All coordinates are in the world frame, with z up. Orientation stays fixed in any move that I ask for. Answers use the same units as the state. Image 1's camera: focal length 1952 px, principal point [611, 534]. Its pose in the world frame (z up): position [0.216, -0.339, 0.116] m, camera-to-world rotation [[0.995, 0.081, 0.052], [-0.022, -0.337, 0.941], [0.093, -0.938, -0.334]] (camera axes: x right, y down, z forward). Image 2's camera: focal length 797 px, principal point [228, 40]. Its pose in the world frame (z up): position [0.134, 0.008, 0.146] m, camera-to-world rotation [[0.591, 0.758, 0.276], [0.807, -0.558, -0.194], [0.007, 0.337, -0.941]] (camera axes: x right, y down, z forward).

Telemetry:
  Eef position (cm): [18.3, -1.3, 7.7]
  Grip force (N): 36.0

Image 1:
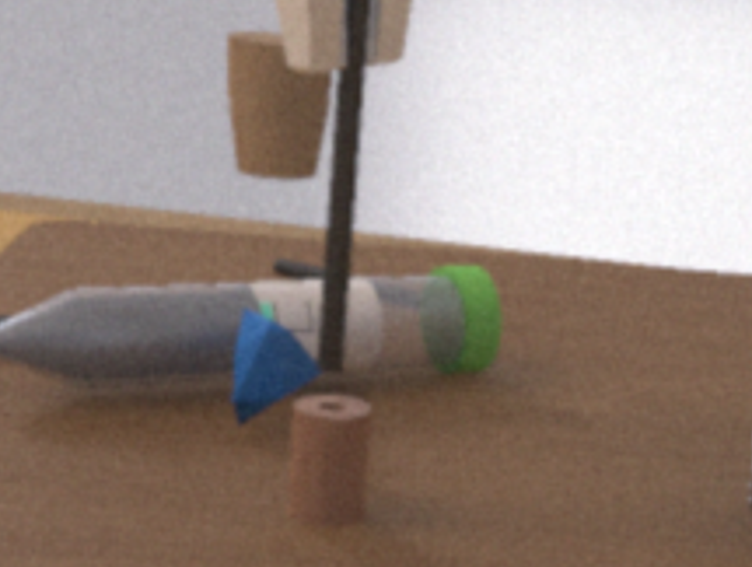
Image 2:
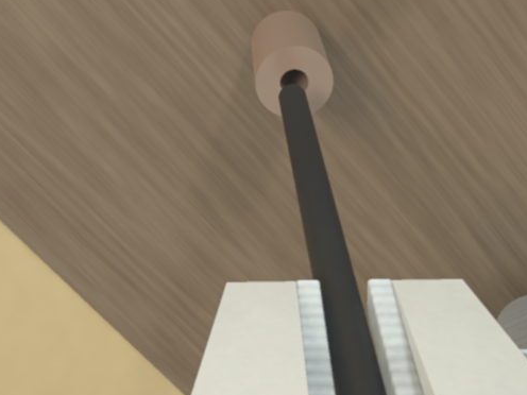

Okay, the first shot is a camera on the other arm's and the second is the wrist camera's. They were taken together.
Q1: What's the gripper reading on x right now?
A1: 18.3
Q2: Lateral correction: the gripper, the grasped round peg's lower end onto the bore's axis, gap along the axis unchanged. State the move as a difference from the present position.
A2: [0.1, 0.1, 0.0]
